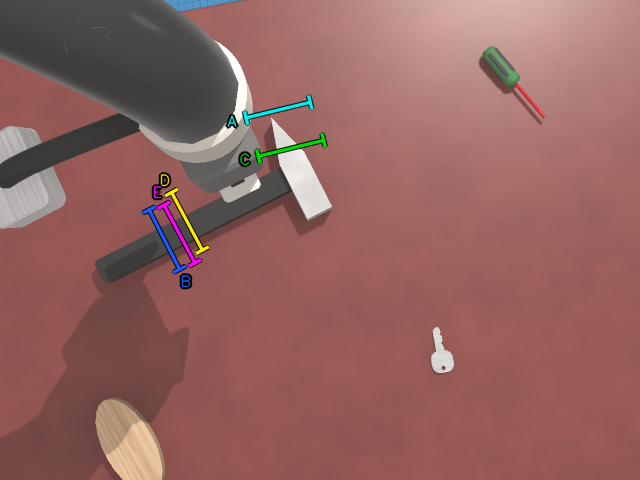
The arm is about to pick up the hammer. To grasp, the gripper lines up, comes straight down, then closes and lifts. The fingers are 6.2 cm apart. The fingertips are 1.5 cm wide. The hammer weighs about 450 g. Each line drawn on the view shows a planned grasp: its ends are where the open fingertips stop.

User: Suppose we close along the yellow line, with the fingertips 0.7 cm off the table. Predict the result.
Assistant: It swings in the fingers, since they grip too far from its center of mass.
